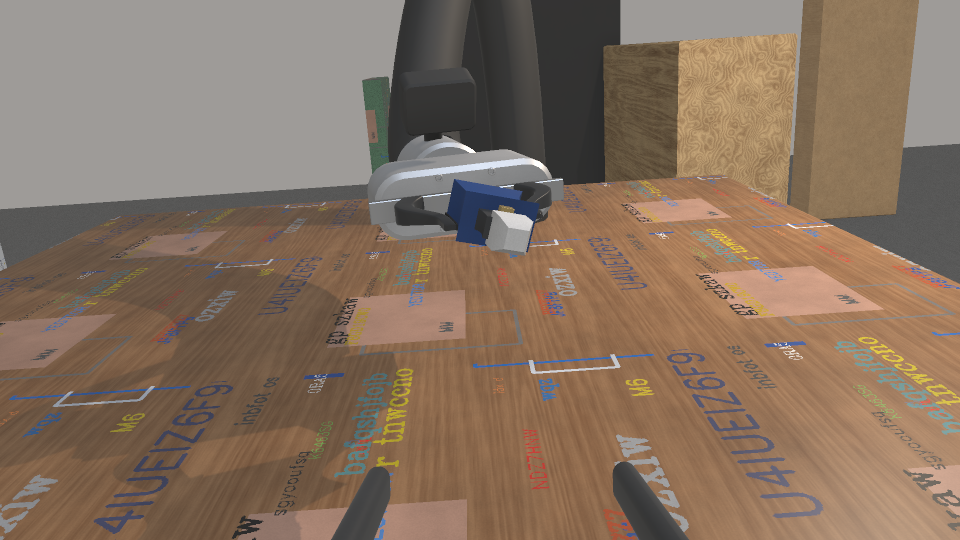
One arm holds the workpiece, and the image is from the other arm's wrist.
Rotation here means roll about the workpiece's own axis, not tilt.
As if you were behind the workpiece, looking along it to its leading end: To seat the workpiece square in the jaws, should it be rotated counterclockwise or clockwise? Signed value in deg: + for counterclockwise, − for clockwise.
-17
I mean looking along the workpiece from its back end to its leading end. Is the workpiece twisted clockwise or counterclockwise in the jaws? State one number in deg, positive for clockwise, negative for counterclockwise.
-17
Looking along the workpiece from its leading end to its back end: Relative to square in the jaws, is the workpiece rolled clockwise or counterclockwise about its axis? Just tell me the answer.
Clockwise
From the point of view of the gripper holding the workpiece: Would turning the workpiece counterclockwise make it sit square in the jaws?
No
